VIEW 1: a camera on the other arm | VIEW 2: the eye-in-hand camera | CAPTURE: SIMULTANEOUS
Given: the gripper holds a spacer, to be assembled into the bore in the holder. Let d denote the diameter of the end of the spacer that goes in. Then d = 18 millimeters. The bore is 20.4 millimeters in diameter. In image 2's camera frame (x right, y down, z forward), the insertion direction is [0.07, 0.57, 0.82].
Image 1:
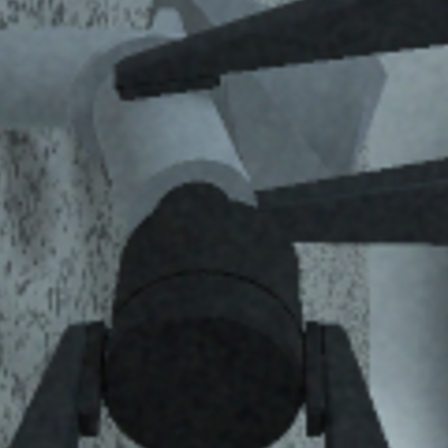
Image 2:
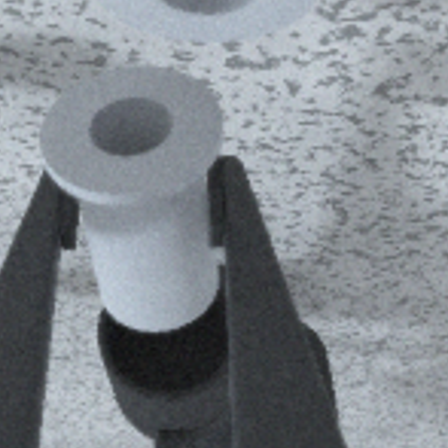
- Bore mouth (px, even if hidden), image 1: x=210, y=271
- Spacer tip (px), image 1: x=192, y=216
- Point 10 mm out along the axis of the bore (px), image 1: x=212, y=229
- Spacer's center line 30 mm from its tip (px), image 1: x=151, y=109
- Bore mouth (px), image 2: x=168, y=328
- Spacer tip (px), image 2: x=159, y=281
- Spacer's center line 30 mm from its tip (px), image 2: x=133, y=140
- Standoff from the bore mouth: 12.2 mm
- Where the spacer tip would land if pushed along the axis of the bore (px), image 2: x=164, y=312
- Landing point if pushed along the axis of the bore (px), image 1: x=188, y=267

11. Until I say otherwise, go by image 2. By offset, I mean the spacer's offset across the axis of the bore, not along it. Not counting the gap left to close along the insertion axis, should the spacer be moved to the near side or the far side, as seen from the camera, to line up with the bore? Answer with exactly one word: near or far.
near

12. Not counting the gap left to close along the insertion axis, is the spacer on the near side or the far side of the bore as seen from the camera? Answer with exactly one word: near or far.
far

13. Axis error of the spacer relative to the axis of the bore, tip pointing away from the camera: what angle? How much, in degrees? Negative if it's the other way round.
-15

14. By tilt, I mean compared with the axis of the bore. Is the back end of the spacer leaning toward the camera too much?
No

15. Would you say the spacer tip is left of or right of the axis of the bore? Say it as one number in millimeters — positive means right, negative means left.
-0.2

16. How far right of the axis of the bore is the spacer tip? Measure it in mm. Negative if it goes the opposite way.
-0.2

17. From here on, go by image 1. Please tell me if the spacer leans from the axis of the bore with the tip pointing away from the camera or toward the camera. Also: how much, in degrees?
Away, 1°

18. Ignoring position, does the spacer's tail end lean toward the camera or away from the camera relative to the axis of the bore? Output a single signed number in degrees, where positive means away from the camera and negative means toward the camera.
-1

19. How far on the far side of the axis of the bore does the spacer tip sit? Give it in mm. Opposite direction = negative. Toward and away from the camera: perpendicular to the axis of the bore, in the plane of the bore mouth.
-0.4
